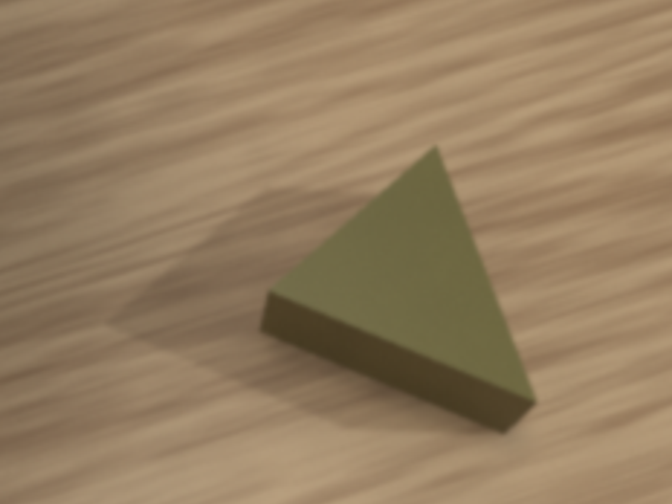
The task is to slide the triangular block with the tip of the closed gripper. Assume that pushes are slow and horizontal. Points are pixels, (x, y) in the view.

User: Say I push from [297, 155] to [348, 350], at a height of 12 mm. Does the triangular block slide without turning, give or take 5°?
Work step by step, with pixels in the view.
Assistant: In the view, it goes mostly down.
The center of mass is at [402, 297].
The push's line passes left of the center of mass.
Pushing down, left of the center of mass, turns it counterclockwise.
Answer: No
